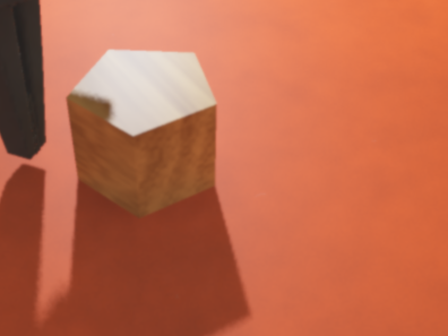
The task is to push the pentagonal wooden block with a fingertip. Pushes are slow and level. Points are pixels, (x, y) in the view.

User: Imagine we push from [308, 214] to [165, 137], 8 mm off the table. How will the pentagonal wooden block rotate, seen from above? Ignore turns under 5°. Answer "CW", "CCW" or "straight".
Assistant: CCW
